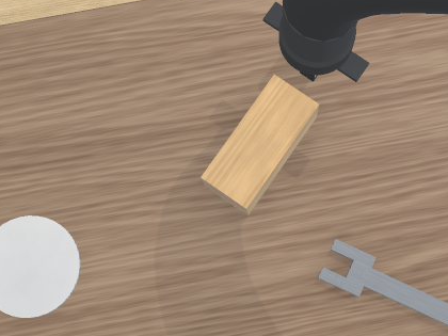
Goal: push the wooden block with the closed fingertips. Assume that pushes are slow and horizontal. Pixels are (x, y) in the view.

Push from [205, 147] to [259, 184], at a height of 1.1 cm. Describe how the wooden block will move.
It slides, and turns counterclockwise by about 45° (seen from above).
